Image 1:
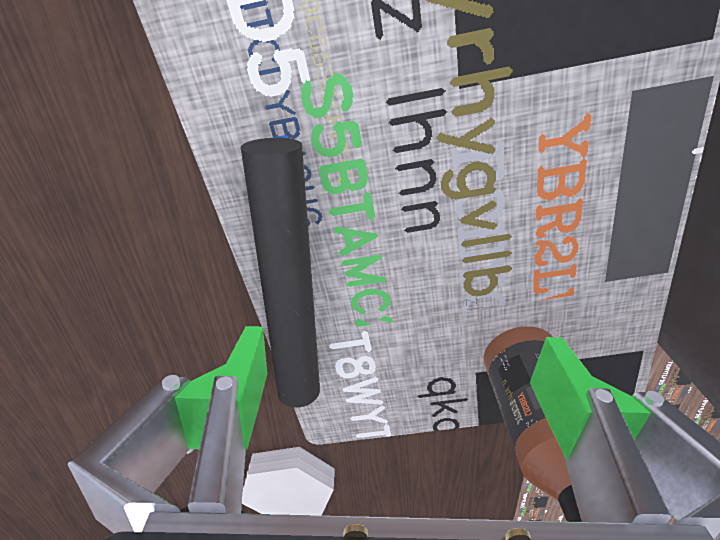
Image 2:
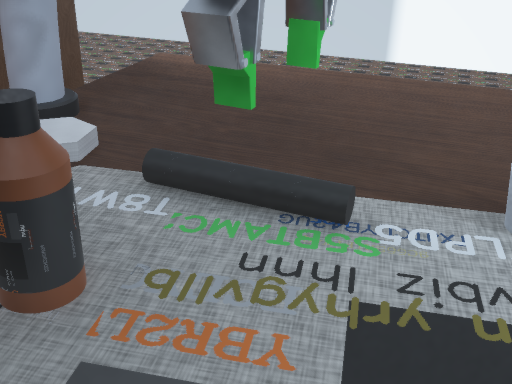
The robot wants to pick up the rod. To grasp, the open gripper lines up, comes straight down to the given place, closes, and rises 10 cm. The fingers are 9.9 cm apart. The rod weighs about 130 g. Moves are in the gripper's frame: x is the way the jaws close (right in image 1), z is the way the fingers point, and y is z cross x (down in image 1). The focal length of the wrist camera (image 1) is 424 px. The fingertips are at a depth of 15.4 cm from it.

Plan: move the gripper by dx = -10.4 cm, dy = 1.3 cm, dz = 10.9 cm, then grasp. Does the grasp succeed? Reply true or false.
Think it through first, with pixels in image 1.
Open fingertips: [123, 234] and [292, 241]
Their height above the table: 1.4 cm
Way in: a finger hits the rod at [289, 271].
Answer: false

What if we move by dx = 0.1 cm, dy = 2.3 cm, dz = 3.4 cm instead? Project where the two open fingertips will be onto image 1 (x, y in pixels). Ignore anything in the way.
[284, 337] and [500, 345]

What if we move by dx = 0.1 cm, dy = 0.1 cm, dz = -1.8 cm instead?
[257, 393] and [559, 403]

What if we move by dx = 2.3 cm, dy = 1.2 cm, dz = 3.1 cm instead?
[332, 324] and [556, 332]

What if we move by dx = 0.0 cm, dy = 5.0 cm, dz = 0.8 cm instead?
[276, 424] and [501, 431]
